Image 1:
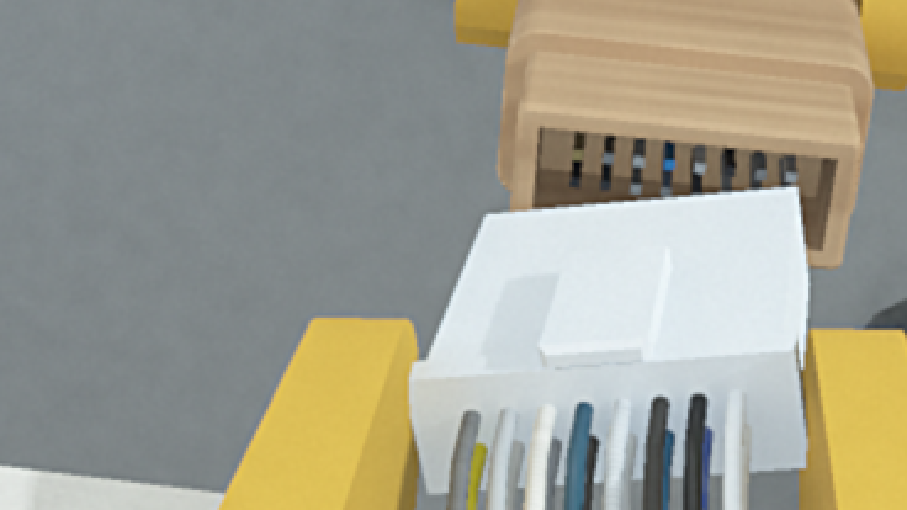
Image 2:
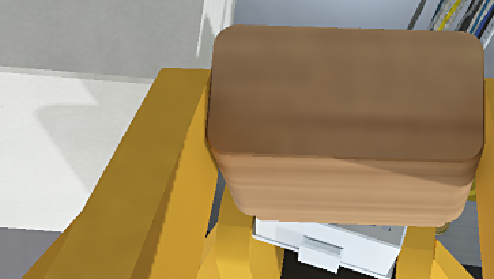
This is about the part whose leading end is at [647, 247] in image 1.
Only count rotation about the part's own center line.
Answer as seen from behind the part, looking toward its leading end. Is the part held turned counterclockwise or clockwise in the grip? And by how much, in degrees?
9 degrees counterclockwise
